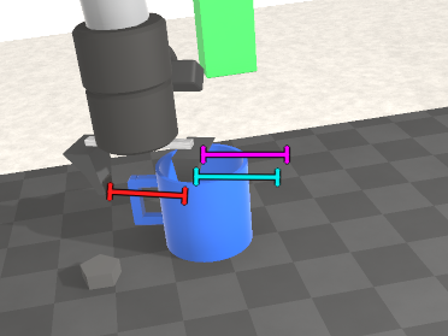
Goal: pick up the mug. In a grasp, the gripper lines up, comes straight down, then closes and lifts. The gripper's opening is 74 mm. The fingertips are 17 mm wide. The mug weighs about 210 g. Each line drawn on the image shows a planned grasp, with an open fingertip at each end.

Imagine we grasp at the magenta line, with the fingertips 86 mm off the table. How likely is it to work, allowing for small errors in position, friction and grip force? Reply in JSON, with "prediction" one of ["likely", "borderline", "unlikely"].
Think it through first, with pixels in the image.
Open fingertips: (203, 154) and (286, 154)
Way in: clear.
Between the pads: nothing. They close 7 mm short of it.
Answer: {"prediction": "unlikely"}
